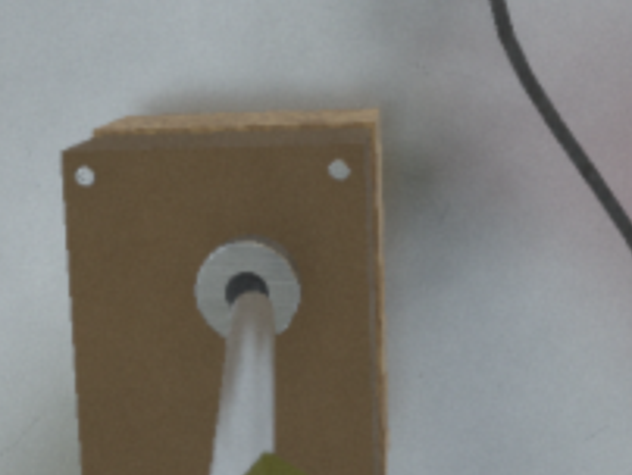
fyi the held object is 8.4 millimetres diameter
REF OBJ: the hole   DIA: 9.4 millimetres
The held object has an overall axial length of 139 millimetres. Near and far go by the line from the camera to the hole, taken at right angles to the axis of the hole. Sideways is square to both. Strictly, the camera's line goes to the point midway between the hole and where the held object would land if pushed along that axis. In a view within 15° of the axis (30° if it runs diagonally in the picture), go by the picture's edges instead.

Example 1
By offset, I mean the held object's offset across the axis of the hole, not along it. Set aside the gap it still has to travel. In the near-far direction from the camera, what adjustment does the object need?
Move it farther from the camera.
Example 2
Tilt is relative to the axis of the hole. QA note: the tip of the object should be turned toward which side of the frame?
Right
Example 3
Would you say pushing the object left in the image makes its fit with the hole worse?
No
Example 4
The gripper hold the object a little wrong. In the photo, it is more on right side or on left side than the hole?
Right side
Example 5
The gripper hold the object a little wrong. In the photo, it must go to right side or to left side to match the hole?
Left side
